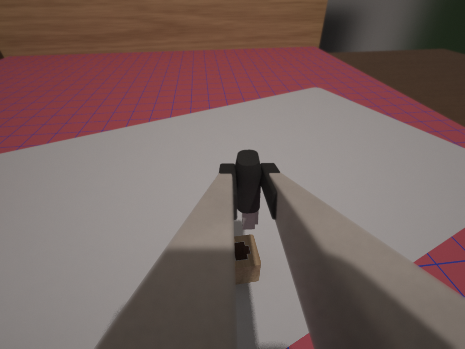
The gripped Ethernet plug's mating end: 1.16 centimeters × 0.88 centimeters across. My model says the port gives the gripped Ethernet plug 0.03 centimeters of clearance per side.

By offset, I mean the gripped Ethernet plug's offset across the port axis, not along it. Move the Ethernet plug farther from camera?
No
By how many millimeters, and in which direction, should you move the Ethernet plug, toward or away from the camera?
5.7 mm toward the camera
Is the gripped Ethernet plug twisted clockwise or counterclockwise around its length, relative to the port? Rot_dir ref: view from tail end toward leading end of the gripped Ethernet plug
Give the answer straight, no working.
Clockwise
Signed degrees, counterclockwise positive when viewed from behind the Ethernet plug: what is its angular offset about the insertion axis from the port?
-8
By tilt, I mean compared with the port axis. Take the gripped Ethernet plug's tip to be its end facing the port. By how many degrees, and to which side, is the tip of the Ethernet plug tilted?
2° to the right
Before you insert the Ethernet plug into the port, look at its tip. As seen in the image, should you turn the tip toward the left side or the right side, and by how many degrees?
The left side, 2 degrees
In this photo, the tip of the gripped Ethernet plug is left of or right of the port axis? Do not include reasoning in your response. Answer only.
Right
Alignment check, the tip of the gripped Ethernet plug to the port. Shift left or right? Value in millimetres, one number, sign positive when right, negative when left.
-4.1
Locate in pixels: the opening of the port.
[239, 250]
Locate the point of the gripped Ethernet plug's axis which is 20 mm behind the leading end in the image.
[248, 196]
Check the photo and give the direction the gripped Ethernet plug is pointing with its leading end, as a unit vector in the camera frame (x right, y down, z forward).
[0.04, 0.77, 0.63]
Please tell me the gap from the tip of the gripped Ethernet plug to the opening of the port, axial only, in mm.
20.2
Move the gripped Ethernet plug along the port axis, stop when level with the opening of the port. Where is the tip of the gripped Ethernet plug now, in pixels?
[246, 243]
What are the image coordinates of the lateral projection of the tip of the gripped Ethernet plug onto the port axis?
[240, 229]
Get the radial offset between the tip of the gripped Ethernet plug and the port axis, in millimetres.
7.0
